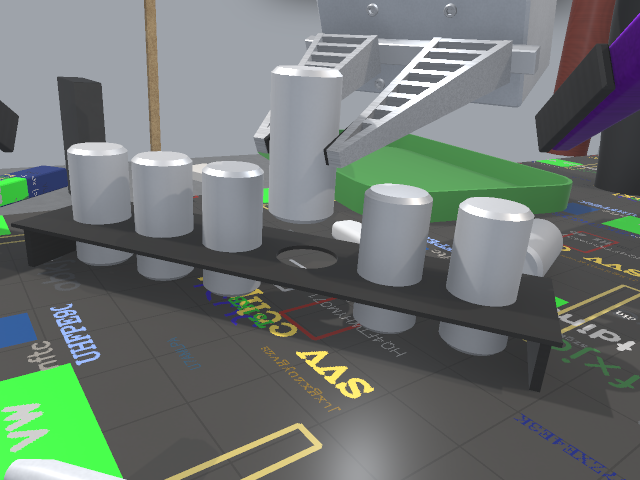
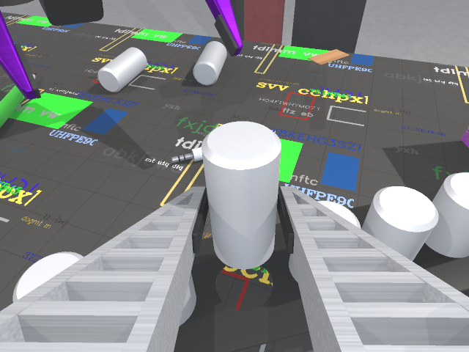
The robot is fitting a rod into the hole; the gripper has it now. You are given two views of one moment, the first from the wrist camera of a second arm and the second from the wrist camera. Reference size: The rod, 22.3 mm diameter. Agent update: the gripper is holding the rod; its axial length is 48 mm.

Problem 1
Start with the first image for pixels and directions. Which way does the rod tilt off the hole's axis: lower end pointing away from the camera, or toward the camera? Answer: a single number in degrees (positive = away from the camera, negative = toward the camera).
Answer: 2
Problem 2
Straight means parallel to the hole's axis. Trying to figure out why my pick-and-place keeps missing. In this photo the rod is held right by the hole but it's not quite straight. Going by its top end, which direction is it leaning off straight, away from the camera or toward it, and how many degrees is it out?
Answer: Toward the camera, 2°
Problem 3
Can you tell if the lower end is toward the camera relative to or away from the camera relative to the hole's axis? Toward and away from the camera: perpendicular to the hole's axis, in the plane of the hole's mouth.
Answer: Toward
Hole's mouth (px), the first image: (307, 256)
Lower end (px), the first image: (300, 214)
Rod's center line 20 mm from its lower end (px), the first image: (303, 157)
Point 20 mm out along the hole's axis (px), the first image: (310, 203)
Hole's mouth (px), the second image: (244, 282)
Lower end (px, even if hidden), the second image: (243, 245)
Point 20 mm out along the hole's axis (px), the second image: (244, 254)
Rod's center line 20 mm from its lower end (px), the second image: (243, 208)
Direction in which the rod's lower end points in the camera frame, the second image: [0.04, 0.76, 0.65]
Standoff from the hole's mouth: 17 mm
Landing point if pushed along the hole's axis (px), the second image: (244, 270)
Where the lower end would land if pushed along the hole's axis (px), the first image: (298, 260)
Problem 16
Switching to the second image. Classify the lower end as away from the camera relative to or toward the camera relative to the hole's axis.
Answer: Away
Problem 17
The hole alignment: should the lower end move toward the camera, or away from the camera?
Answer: Toward
